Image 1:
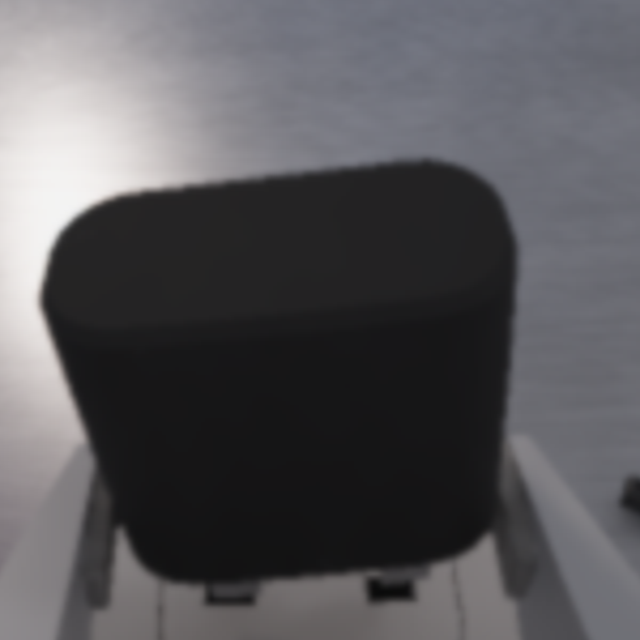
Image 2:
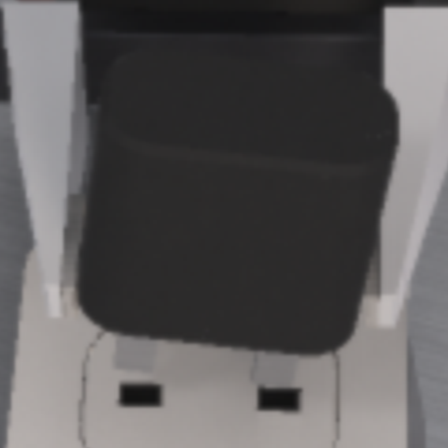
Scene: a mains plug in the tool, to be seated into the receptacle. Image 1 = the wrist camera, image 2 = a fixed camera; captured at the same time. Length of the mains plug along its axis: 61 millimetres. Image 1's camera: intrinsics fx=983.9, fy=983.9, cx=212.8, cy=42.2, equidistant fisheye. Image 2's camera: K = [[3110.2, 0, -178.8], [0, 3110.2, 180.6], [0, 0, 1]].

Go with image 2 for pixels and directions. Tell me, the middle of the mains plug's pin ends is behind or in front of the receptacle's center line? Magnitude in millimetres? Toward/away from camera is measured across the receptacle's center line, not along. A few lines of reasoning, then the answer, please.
Image 2: tip at (202, 371), receptacle at (209, 397)
Image 1: tip at (321, 579), receptacle at (310, 591)
Let g be the gap along the axis, d the offset away from image 2's camera, and s the offset to the right in image 2
s ≈ -1.0 mm
In image 2 it looks 4.1 mm out along the axis: 0.59 g + 0.81 d = 4.1
In image 1 it looks 1.8 mm out along the axis: 0.53 g - 0.83 d - 0.17 s = 1.8
Solving: g = 5.1 mm, d = 1.3 mm
=> 1.3 mm behind
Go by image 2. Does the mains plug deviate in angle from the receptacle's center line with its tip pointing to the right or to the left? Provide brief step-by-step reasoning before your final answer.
Tip at (202, 371)
50 mm back along its center line: (241, 158)
If it were straight, that would be at (195, 168)
The difference has a component of 45.5 px to the right
At about 6.86 px/mm, that's 45.5 / 6.86 = 6.6 mm
Its back end leans asin(6.6 / 50) = 8° that way, so its tip points to the left
=> left
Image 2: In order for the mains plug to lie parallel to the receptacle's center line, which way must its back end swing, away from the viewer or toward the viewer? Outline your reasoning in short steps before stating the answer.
Tip at (202, 371)
50 mm back along its center line: (241, 158)
If it were straight, that would be at (195, 168)
The difference has a component of 11.0 px away from the viewer
At about 5.19 px/mm, that's 11.0 / 5.19 = 2.1 mm
Its back end leans asin(2.1 / 50) = 2° that way, so its tip points toward the viewer
=> toward
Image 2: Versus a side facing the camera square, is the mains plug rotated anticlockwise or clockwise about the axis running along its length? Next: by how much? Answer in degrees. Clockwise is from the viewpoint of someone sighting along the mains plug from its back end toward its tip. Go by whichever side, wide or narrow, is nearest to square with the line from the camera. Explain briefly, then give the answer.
Across its tip, its midline runs from (113, 361) to (291, 381)
Square to the camera, that would run from (114, 355) to (291, 387)
So it's rolled about 5° anticlockwise
=> 5° anticlockwise
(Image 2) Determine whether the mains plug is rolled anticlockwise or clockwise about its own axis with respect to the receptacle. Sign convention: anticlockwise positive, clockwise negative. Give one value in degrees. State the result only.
0
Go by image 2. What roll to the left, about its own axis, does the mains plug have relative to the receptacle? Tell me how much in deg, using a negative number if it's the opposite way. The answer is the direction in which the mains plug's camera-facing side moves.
0
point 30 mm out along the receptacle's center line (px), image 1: (324, 456)
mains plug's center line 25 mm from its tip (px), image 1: (306, 474)
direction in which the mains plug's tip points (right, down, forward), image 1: [0.15, 0.87, 0.48]
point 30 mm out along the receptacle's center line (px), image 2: (206, 281)
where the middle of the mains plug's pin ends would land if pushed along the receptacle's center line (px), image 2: (203, 390)
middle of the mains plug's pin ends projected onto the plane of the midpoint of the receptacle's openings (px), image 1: (318, 598)
